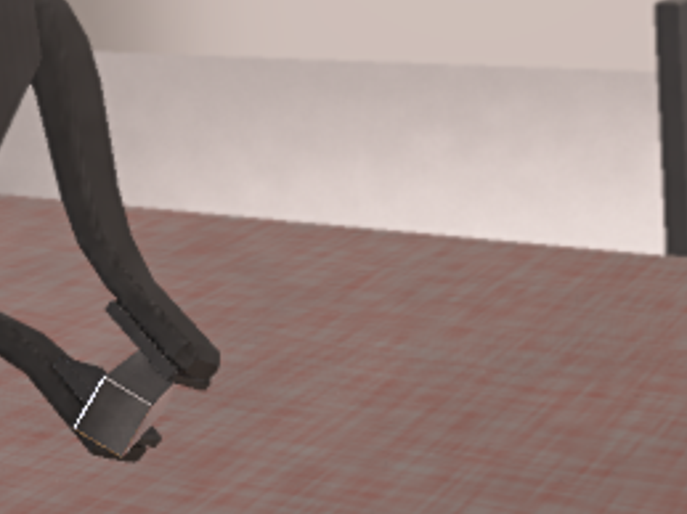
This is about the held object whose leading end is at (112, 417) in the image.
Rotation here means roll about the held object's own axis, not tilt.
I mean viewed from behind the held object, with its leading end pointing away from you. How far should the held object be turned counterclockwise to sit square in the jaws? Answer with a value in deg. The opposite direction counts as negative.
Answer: +12
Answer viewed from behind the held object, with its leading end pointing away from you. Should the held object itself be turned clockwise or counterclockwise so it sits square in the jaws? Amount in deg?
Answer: 12 deg counterclockwise
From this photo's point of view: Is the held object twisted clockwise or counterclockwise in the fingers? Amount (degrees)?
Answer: 12 deg counterclockwise
